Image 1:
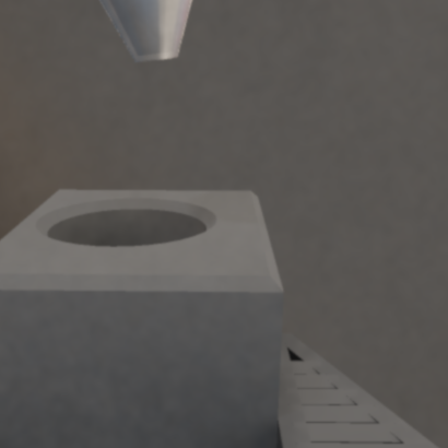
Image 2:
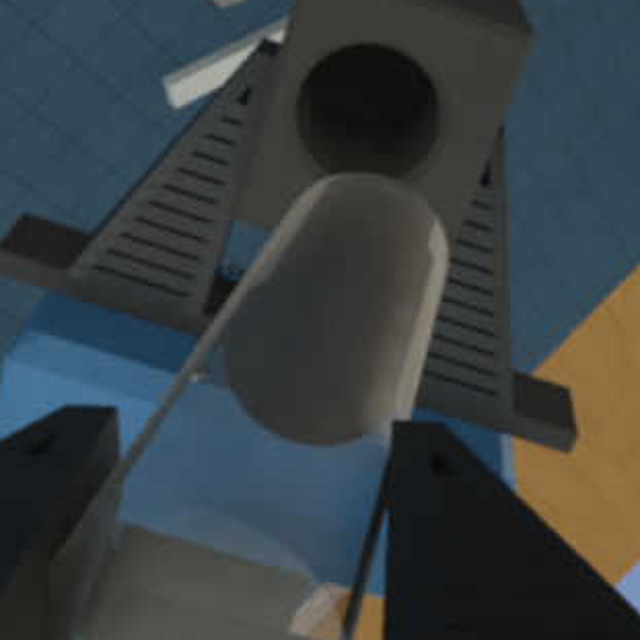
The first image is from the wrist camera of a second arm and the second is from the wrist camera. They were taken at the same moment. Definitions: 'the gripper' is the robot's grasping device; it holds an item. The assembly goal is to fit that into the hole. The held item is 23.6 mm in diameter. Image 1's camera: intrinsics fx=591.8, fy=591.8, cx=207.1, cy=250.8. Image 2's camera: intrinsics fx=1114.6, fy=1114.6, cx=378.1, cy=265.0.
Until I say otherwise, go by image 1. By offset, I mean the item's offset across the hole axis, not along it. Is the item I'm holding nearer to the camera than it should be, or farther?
It's nearer than it should be.
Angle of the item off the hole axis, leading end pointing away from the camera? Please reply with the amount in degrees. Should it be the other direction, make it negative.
1
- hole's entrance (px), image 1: (127, 219)
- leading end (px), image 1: (156, 59)
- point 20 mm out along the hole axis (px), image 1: (122, 90)
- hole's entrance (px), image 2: (367, 118)
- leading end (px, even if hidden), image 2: (385, 203)
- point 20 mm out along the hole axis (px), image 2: (362, 153)
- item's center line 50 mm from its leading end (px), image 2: (320, 348)
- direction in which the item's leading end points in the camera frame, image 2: [0.15, -0.38, 0.91]
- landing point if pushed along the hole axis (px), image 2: (389, 155)
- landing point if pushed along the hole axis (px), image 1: (160, 228)
